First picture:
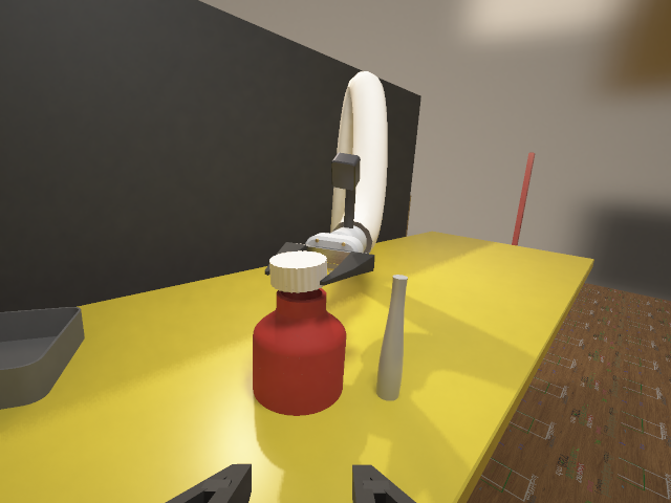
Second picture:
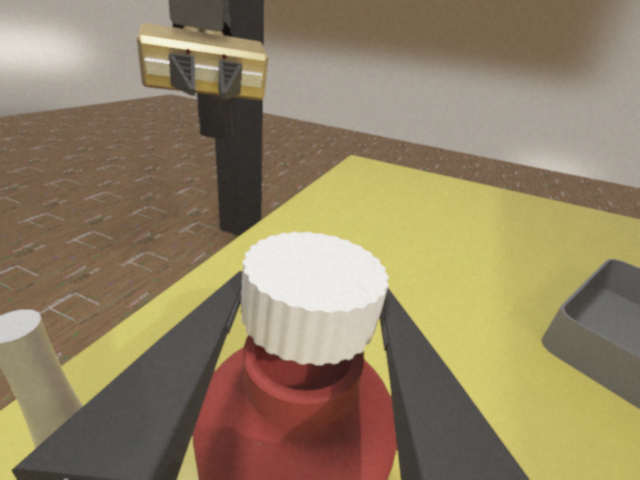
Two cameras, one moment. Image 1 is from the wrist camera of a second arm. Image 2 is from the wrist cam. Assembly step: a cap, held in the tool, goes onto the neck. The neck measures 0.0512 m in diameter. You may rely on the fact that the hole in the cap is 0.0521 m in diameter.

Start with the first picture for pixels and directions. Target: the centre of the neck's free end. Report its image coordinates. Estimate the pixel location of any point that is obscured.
[301, 292]

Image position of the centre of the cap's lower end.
[299, 281]

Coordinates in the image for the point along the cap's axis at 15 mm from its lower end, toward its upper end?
[298, 267]

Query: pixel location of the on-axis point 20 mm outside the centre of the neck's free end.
[302, 273]

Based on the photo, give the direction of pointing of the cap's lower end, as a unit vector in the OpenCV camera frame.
[0.01, 0.96, 0.28]

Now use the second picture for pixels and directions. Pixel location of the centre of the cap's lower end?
[309, 312]

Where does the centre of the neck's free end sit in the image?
[304, 346]

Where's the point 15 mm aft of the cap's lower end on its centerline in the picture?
[314, 283]

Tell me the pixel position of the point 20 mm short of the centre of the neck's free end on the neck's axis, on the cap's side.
[308, 311]

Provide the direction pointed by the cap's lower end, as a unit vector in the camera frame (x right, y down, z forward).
[-0.14, 0.88, 0.45]

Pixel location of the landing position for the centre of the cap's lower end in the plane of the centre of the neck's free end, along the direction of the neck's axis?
[306, 335]

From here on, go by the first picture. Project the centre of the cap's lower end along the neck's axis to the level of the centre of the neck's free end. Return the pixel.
[298, 294]

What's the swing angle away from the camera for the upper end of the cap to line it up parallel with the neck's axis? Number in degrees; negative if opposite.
2.3

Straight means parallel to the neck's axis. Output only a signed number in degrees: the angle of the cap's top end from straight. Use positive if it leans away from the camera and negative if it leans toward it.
-2.3

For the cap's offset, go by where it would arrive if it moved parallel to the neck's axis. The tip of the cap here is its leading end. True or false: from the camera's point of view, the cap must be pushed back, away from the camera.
True

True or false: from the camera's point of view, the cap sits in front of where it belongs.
True

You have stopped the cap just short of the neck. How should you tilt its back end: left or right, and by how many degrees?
Right, 3.9°

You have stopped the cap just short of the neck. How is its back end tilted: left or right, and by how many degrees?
Left, 3.9°

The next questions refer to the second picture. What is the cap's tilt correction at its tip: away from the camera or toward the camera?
The tip needs 3.8° away from the camera.

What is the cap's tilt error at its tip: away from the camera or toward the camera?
The tip is off by 3.8° toward the camera.
